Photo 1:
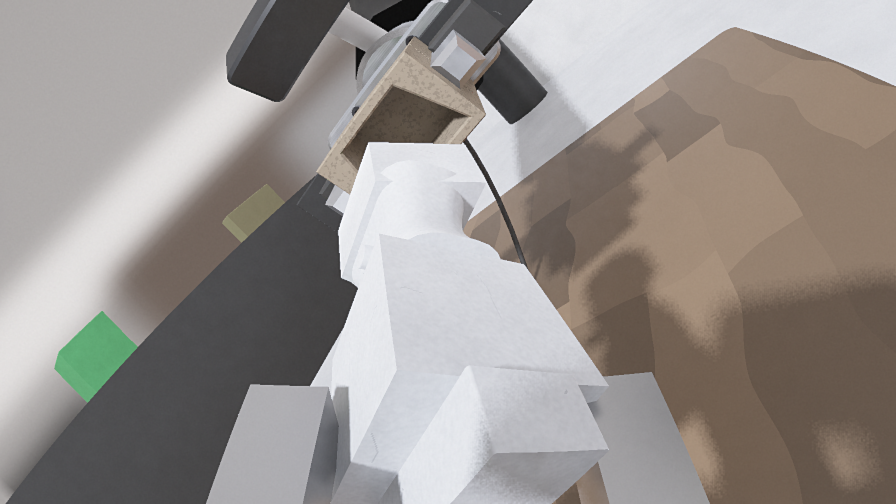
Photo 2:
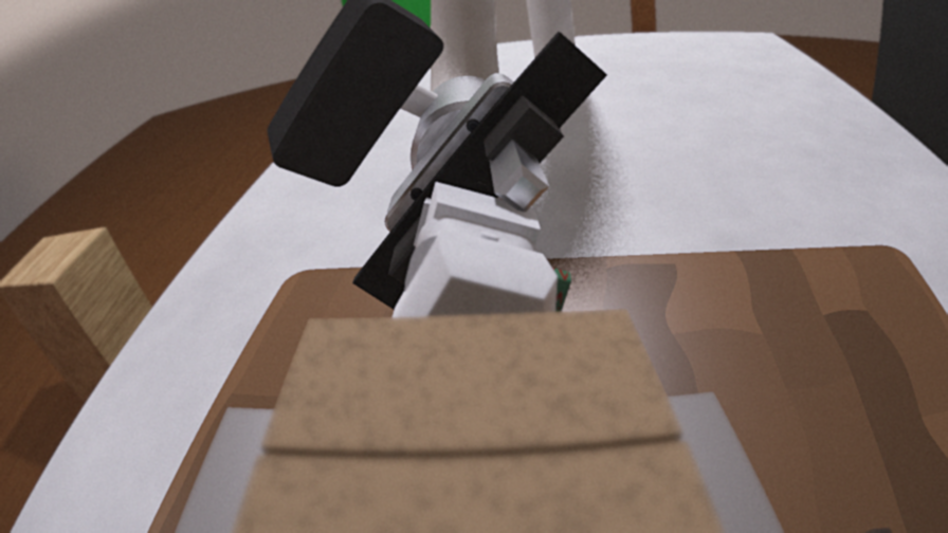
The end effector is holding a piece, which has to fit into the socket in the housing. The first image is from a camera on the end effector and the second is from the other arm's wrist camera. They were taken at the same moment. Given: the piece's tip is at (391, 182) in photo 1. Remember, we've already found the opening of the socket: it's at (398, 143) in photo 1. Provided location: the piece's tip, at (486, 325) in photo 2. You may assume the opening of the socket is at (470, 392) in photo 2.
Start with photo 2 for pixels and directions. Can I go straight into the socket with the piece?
Not yet. Tilt the piece's tail end 14° toward the viewer, pivoting on its leading end. Twist it 17° clockwise, as seen from its tail end. Move the piece 3 mm to the left and 2 mm toward the viewer. Then guide it straight in.
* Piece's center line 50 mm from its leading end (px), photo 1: (432, 347)
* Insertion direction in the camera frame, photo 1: [-0.02, -0.49, 0.87]
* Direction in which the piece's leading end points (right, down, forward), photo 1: [-0.21, -0.59, 0.78]
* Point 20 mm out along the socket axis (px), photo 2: (467, 310)
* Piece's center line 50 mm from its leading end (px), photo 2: (475, 253)
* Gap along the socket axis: 18 mm
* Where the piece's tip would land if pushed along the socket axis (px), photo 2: (492, 402)
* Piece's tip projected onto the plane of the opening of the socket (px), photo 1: (397, 157)

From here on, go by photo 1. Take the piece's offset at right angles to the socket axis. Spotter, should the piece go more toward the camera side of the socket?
Yes

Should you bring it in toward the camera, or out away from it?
In toward the camera
